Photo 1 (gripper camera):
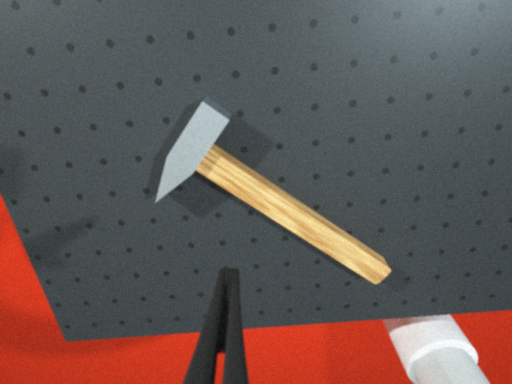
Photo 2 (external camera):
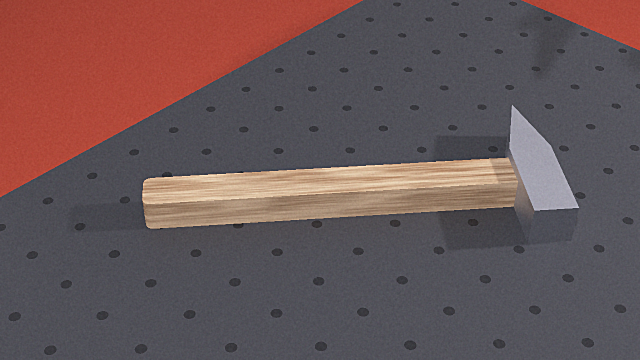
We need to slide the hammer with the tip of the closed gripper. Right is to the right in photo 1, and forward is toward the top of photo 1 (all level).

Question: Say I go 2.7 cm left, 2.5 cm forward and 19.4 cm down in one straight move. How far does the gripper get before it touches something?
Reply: About 18.3 cm
